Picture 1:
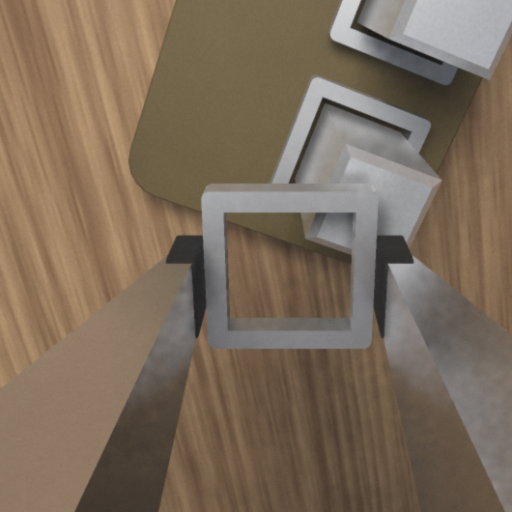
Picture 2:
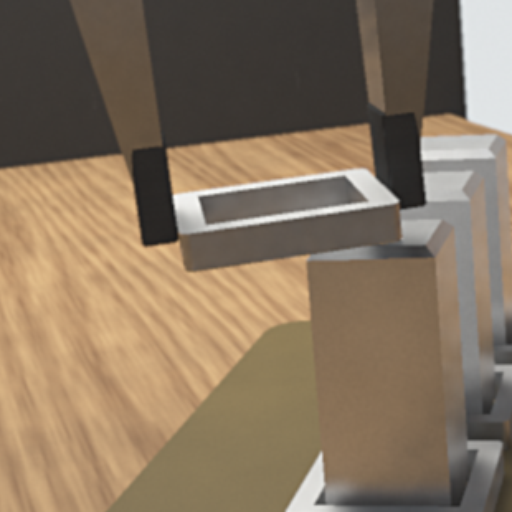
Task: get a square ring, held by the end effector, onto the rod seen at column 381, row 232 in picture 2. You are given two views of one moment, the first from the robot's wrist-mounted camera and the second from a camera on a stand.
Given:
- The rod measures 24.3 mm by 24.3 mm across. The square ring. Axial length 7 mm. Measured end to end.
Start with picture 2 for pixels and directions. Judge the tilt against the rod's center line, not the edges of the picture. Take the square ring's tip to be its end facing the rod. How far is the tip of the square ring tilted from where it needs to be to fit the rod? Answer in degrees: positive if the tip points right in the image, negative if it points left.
+2°
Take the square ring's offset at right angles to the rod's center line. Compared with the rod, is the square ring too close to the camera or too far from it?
Too close
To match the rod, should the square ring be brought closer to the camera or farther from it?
Farther
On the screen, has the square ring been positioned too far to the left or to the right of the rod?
It has been positioned too far to the left.
